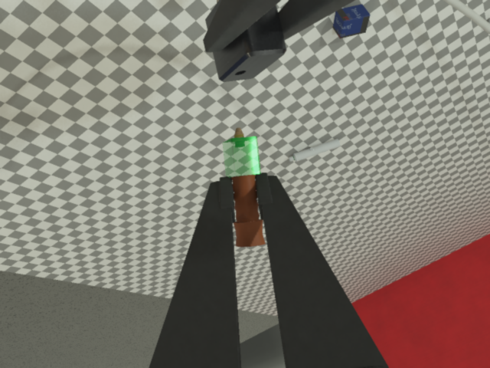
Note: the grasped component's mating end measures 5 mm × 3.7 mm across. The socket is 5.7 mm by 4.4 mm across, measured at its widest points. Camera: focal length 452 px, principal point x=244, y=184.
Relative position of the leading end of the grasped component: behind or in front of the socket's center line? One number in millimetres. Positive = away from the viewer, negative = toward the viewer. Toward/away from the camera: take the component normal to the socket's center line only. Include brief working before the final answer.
Tip at x=238, y=127, socket at x=240, y=72
Gap along the axis ≈ 22.8 mm
Pushed straight in, it lands at x=225, y=74
Its miss has a component of 1.6 px toward the viewer
Scale that way ≈ 0.62 px/mm
Offset = 1.6 / 0.62 = 2.6 mm
Answer: -2.6

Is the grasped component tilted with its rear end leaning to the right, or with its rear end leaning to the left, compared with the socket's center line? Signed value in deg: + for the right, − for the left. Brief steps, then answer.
Tip at x=238, y=127
30 mm back along its center line: x=245, y=199
If it were straight, that would be at x=254, y=198
The difference has a component of 8.7 px to the left
At about 2.41 px/mm, that's 8.7 / 2.41 = 3.6 mm
Its rear end leans asin(3.6 / 30) = 7° that way, so its tip points to the right
Answer: -7

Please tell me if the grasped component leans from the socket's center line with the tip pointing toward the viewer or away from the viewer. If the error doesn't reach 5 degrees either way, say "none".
none

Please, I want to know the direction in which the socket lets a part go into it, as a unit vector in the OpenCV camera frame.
[-0.22, -0.97, 0.02]

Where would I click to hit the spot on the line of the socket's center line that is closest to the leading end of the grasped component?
x=252, y=125
